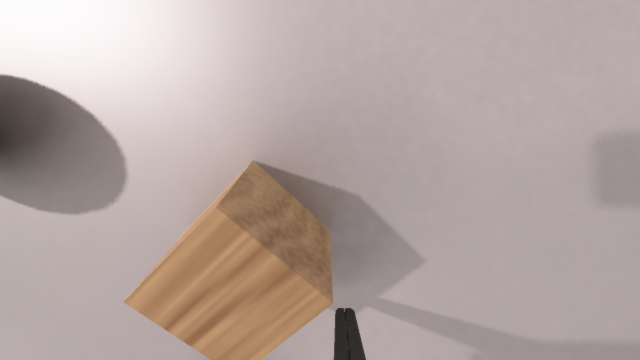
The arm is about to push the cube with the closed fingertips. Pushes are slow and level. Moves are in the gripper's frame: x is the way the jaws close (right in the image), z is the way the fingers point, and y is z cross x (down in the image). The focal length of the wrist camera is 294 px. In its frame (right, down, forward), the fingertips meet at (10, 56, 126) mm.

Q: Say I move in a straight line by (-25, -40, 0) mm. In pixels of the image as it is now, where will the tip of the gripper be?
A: (281, 227)

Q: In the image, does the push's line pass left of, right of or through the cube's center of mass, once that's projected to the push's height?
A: Right of it

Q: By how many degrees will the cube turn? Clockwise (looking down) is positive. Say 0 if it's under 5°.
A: -31

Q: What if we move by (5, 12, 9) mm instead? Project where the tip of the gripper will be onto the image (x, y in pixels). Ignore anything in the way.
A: (352, 318)

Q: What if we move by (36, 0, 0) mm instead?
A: (429, 311)

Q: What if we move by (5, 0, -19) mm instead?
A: (362, 351)

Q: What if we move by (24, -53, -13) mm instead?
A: (426, 214)

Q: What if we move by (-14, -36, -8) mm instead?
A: (310, 248)
